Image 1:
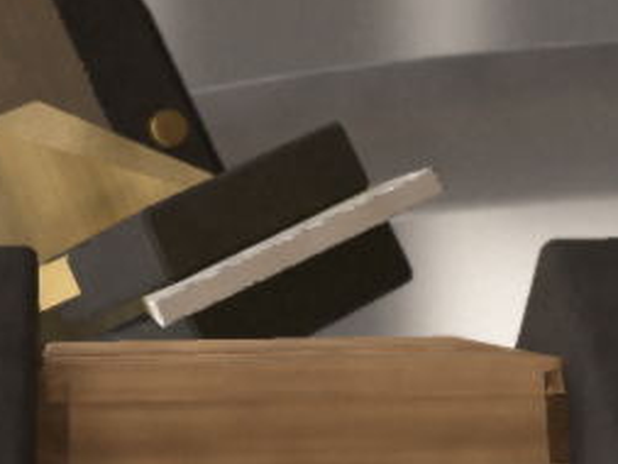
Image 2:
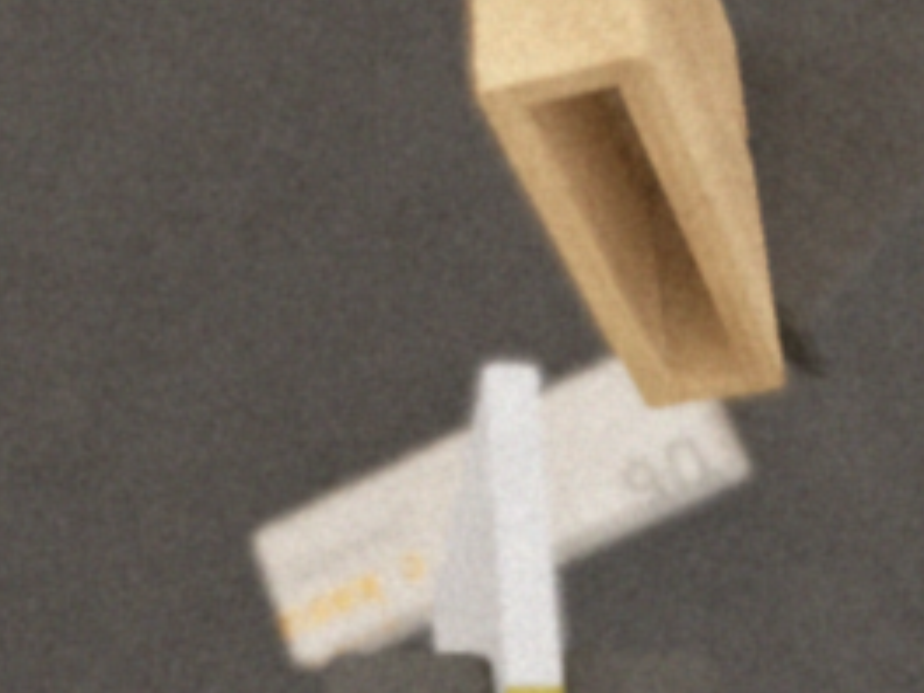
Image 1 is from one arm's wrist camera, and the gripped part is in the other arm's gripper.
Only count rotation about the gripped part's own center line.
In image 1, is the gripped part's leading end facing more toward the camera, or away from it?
toward
